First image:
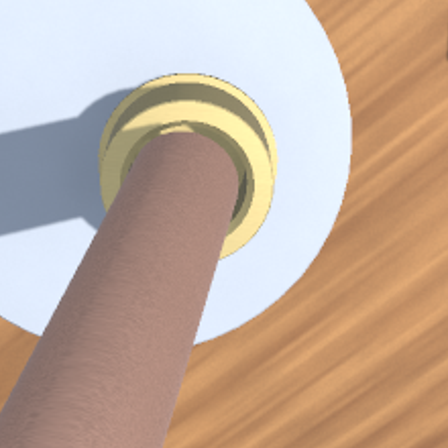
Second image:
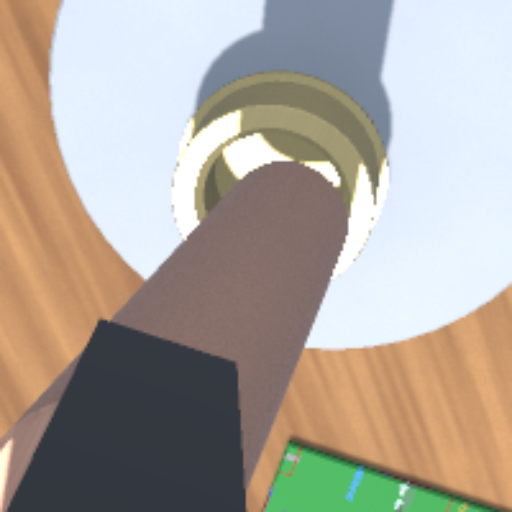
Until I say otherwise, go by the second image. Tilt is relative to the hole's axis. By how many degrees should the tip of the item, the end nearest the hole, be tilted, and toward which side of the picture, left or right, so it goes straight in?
4.1° to the left
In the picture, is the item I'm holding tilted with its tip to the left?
No
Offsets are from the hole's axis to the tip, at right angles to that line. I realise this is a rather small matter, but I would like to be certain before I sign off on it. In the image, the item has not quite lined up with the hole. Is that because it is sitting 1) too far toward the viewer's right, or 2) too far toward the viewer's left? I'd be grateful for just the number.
1
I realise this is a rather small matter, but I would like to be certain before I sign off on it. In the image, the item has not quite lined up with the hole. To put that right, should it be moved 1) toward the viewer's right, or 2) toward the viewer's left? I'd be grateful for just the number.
2
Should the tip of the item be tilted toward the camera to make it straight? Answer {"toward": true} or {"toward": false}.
{"toward": true}
